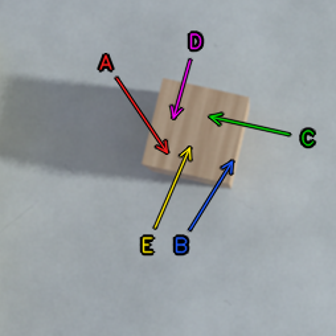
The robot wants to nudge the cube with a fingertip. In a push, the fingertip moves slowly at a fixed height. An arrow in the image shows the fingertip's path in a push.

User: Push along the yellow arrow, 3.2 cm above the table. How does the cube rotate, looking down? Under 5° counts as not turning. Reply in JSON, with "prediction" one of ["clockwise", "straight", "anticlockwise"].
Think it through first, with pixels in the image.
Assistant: The push goes from (155, 227) to (189, 148).
In the image, it goes mostly up.
The center of mass is at (198, 135).
The push's line passes through the center of mass.
Pushing up, through the center of mass, slides it with almost no turn.
Answer: {"prediction": "straight"}
